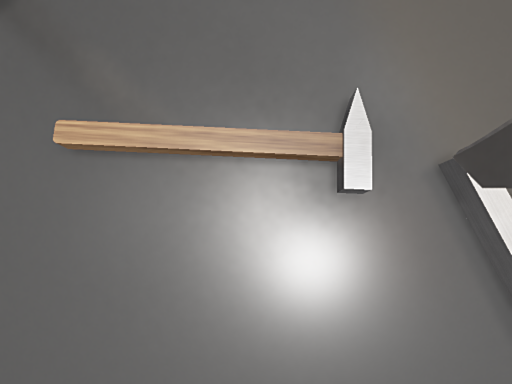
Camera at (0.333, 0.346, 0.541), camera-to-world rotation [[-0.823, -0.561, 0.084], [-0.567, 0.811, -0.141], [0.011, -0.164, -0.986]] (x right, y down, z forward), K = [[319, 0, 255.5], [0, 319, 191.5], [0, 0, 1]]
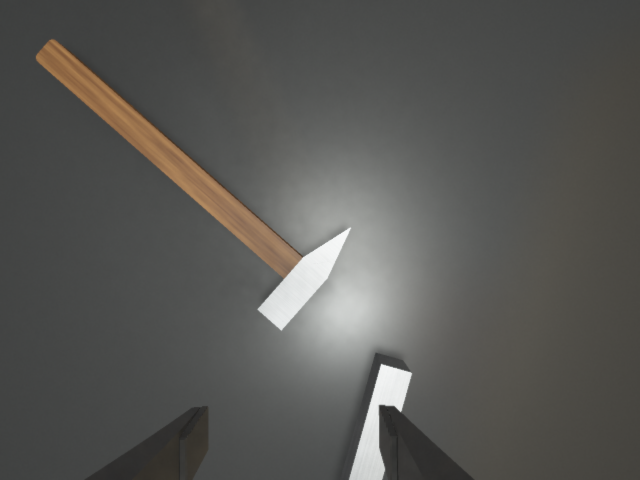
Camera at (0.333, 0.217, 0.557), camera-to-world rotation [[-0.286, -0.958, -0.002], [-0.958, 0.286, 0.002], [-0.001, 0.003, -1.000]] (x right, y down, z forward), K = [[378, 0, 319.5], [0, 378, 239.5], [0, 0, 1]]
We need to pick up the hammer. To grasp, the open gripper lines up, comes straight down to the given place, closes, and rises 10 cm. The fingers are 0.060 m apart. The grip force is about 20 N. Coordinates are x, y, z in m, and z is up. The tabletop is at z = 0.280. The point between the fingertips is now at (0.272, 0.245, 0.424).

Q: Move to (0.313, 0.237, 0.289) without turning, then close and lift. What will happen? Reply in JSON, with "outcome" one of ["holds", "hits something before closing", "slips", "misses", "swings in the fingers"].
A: {"outcome": "holds"}

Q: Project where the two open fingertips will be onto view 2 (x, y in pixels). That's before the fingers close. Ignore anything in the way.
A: (258, 273) and (342, 273)

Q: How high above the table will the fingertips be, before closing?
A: 0.009 m

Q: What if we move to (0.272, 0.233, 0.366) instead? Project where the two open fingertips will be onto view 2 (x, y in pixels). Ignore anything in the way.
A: (264, 364) and (382, 363)

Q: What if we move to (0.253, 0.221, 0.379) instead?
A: (295, 403) and (423, 402)

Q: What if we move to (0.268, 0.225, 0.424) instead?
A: (265, 421) and (435, 420)

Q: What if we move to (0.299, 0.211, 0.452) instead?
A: (265, 350) and (480, 348)
